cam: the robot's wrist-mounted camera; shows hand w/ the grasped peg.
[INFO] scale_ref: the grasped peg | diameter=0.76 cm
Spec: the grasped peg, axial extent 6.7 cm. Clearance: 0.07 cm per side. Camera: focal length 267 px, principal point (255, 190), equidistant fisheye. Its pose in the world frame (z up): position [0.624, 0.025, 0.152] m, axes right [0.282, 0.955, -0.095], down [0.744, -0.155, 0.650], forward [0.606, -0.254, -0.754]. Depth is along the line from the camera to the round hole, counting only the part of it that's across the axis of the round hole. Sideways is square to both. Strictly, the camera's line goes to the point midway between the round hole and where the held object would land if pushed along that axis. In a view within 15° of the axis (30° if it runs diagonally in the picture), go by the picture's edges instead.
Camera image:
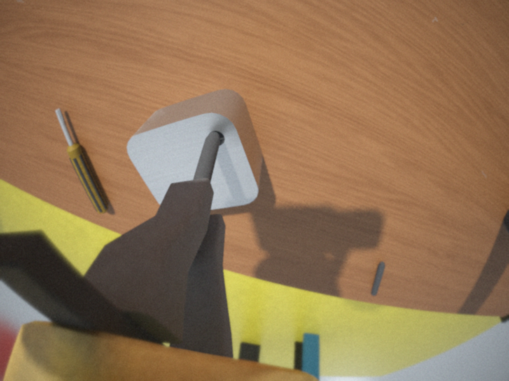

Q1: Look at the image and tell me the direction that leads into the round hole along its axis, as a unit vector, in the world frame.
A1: [0.00, 0.00, -1.00]
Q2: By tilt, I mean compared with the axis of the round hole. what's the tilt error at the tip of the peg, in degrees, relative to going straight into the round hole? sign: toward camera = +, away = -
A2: +8°
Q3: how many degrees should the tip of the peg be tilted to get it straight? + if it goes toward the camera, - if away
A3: -8°
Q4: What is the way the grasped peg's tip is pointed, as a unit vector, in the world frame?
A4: [-0.17, 0.02, -0.99]
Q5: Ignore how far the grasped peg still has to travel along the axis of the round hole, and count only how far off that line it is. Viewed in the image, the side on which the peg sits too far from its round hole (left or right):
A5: Left
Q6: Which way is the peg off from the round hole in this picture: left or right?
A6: left
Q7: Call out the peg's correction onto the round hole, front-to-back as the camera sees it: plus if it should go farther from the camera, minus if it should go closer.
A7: +1.6 mm
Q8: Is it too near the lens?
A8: Yes
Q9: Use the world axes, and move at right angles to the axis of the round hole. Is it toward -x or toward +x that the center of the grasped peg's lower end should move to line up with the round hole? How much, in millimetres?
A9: +x, 2.2 mm
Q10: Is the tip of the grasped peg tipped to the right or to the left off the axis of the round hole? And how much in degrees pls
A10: left, 6°
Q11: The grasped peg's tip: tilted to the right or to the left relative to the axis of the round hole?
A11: left
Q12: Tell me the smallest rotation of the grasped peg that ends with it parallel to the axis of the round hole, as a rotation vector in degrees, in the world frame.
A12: [-1, -10, 0]
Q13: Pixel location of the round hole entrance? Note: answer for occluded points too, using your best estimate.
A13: (216, 138)
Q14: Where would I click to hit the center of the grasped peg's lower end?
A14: (214, 135)
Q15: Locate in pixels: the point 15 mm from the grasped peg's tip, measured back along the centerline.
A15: (208, 155)
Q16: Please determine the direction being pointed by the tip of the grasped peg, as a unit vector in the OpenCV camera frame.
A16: [0.06, -0.77, 0.64]
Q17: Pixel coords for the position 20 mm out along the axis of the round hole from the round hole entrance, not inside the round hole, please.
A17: (206, 160)
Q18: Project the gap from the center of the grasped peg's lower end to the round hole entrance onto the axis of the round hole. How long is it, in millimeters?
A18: 0.6 mm
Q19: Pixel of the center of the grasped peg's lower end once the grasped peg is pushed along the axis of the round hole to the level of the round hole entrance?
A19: (214, 134)
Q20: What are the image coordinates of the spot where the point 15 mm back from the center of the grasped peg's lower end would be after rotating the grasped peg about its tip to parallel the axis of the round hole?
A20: (207, 151)
